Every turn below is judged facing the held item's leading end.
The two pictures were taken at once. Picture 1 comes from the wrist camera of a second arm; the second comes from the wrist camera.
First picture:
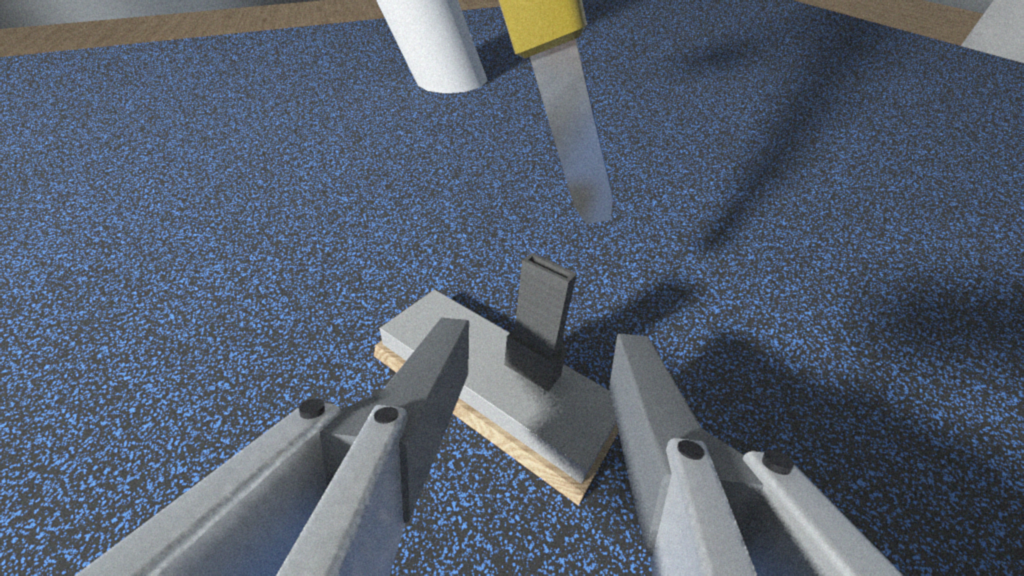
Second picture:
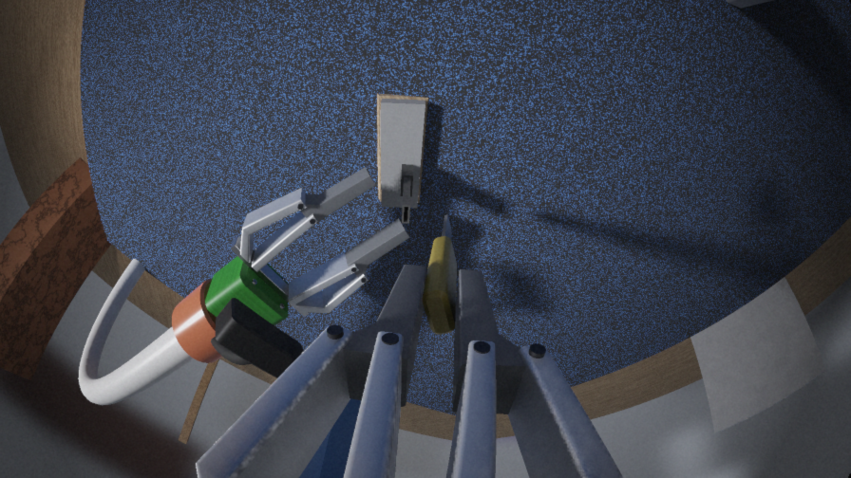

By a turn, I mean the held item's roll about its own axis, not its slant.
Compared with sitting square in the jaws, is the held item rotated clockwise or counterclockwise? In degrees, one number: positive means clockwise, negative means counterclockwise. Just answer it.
17
